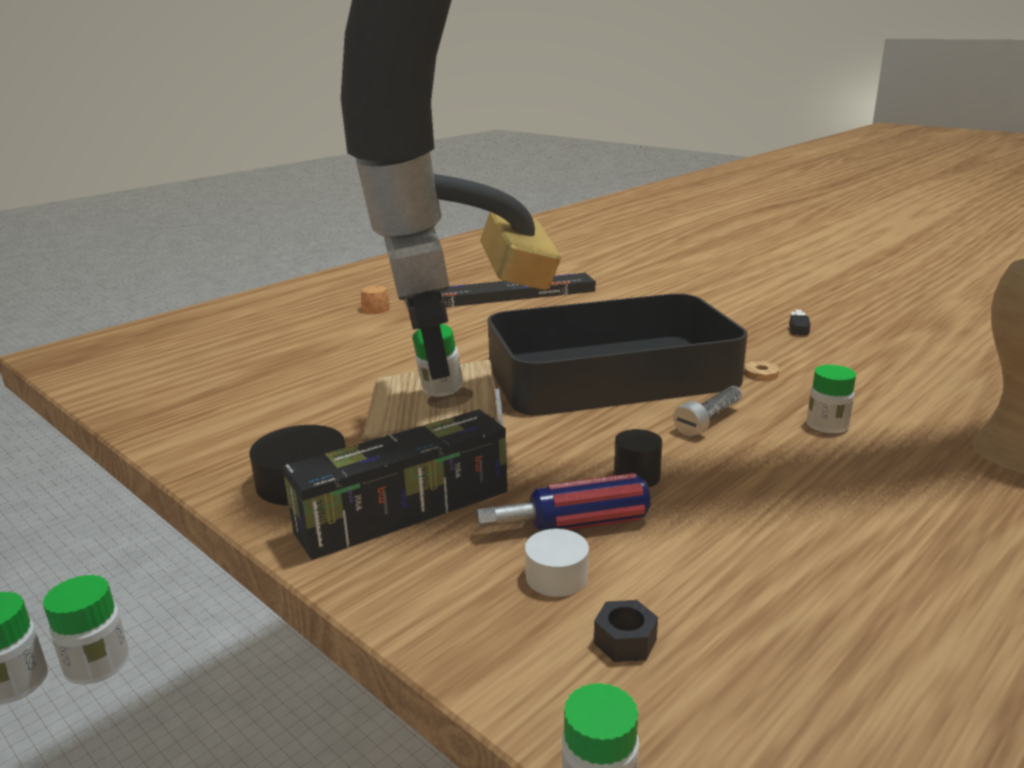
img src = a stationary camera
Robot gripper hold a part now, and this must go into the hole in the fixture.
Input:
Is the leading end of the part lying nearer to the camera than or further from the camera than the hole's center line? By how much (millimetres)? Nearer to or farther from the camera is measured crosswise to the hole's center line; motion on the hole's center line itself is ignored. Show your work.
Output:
Leading end at (443, 386), hole at (450, 397)
Gap along the axis ≈ 6.3 mm
Pushed straight in, it lands at (445, 395)
Its miss has a component of 3.3 px further from the camera
Scale that way ≈ 0.62 px/mm
Offset = 3.3 / 0.62 = 5.3 mm
Answer: 5.3 mm further
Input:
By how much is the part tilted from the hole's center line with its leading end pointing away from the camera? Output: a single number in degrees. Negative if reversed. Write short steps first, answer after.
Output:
Leading end at (443, 386)
10 mm back along its center line: (440, 374)
If it were straight, that would be at (440, 373)
The difference has a component of 0.9 px nearer to the camera
At about 0.59 px/mm, that's 0.9 / 0.59 = 1.5 mm
Its rear end leans asin(1.5 / 10) = 9° that way, so its leading end points further from the camera
Answer: 9
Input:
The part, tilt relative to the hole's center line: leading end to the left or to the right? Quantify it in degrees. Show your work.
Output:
Leading end at (443, 386)
10 mm back along its center line: (440, 374)
If it were straight, that would be at (440, 373)
The difference has a component of 0.1 px to the right
At about 1.52 px/mm, that's 0.1 / 1.52 = 0.1 mm
Its rear end leans asin(0.1 / 10) = 1° that way, so its leading end points to the left
Answer: 1° left
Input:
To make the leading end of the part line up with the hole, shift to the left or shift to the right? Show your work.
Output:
Leading end at (443, 386), hole at (450, 397)
Gap along the axis ≈ 6.3 mm
Pushed straight in, it lands at (445, 395)
Its miss has a component of 4.4 px to the left
Scale that way ≈ 1.51 px/mm
Offset = 4.4 / 1.51 = 2.9 mm
Answer: Right
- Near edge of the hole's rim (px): (452, 407)
